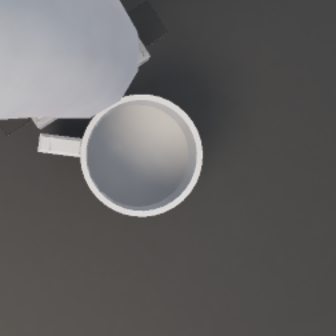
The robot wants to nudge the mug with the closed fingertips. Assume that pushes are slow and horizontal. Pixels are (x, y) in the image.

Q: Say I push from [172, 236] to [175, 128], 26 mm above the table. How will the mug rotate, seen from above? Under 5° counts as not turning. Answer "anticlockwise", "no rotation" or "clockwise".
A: anticlockwise
